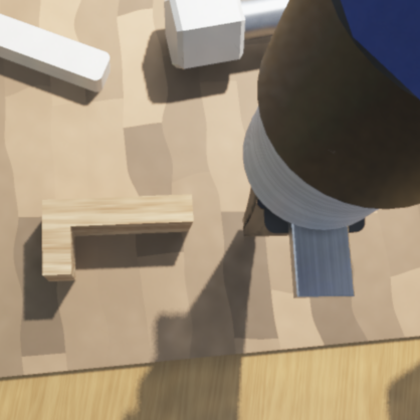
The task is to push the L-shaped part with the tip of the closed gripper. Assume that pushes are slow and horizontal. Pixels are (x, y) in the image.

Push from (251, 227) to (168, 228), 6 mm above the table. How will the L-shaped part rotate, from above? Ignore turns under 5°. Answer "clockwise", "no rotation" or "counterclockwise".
no rotation
